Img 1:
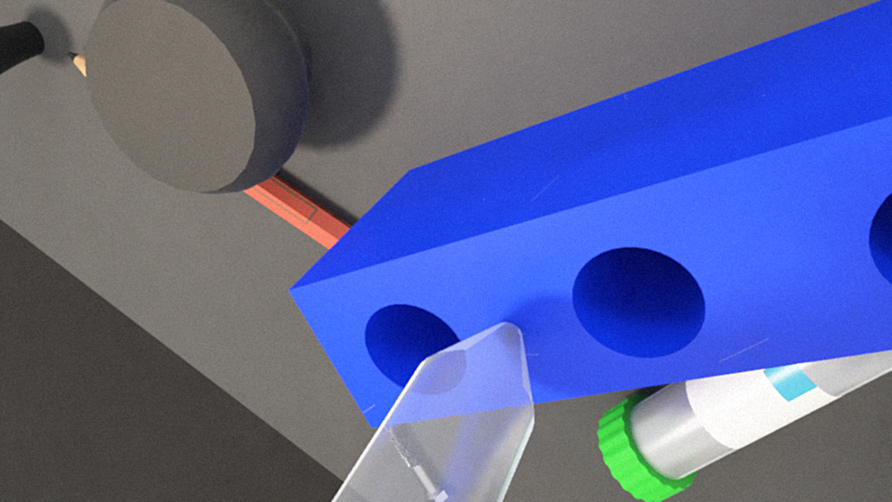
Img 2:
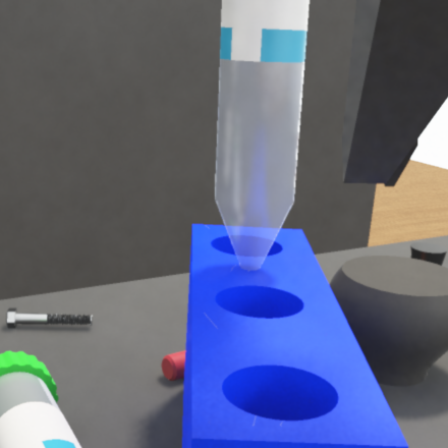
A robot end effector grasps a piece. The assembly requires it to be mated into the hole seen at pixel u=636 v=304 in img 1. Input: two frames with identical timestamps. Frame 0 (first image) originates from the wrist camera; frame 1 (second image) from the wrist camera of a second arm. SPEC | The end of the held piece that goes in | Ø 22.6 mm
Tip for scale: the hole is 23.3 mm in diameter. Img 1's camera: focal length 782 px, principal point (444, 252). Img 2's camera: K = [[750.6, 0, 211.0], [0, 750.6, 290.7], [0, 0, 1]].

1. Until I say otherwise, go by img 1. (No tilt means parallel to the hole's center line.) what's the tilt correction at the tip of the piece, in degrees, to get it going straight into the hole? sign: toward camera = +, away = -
-2°
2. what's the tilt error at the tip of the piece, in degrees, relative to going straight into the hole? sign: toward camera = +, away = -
+2°
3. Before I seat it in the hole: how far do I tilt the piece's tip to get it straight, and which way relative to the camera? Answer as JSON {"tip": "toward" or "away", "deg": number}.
{"tip": "away", "deg": 2}
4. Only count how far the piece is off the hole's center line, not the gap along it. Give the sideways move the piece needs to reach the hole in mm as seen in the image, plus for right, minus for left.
+19 mm
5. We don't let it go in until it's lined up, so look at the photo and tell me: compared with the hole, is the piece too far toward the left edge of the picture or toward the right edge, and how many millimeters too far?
Toward the left edge, 19 mm
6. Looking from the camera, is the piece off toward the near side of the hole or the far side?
Far side
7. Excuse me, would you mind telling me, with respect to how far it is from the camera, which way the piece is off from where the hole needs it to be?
Too far from the camera
